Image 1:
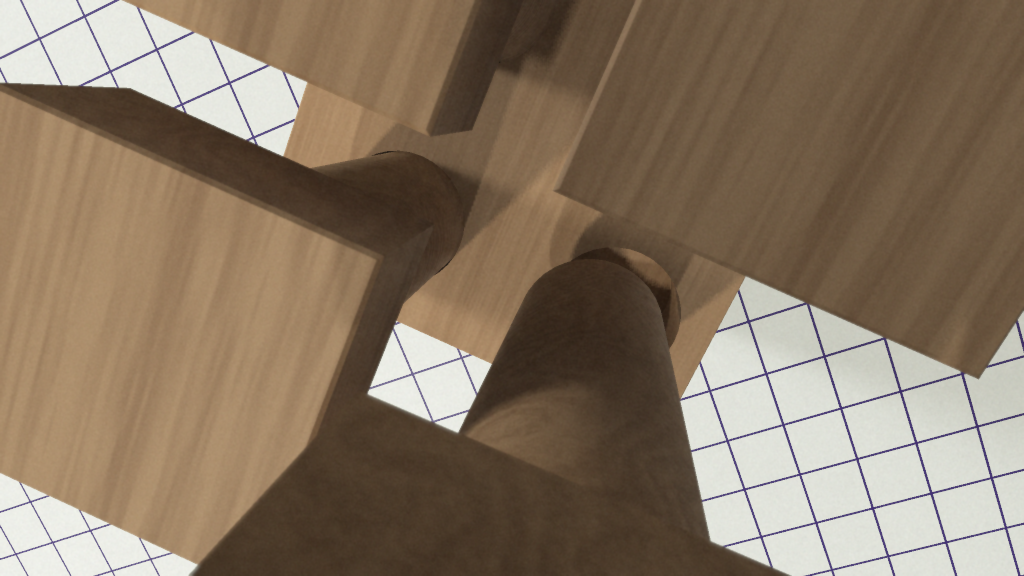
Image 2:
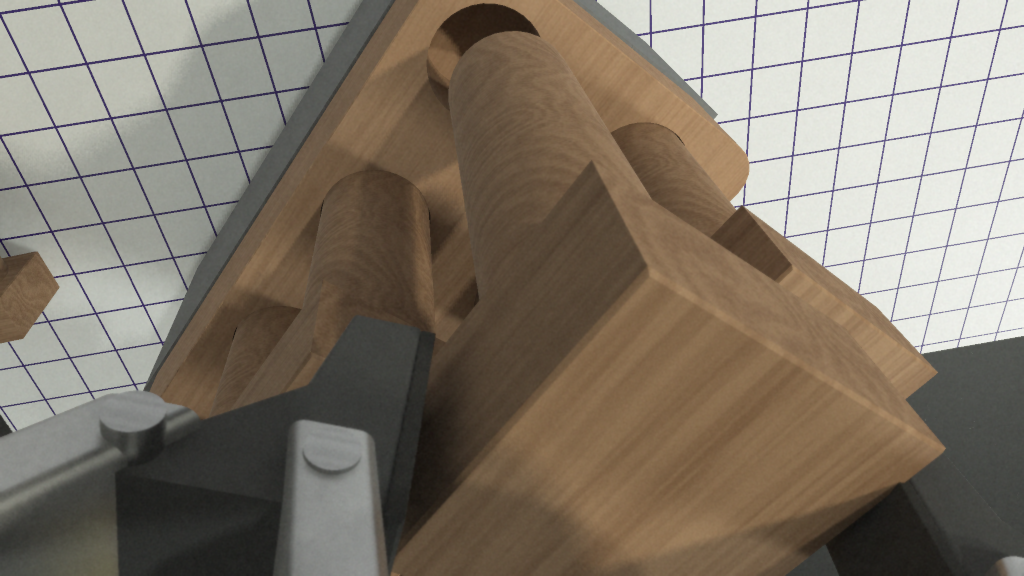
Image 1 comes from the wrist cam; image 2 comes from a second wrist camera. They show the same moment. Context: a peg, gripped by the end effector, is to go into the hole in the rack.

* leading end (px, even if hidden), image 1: (589, 327)
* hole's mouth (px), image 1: (611, 313)
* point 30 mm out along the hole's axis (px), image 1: (611, 355)
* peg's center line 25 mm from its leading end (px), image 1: (584, 367)
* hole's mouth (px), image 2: (486, 65)
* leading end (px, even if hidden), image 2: (510, 92)
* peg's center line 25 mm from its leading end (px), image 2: (523, 130)
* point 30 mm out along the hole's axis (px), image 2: (499, 104)
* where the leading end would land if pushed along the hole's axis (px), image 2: (503, 73)
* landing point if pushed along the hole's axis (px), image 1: (591, 308)

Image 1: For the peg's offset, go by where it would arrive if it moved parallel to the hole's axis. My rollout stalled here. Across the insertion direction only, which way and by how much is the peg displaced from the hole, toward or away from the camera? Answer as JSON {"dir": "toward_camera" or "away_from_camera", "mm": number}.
{"dir": "toward_camera", "mm": 0.9}

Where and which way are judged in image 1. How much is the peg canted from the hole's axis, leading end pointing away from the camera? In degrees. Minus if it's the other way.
0

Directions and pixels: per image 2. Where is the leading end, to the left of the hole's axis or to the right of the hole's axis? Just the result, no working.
right

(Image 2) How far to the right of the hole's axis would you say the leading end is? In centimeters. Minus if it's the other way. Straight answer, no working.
0.34
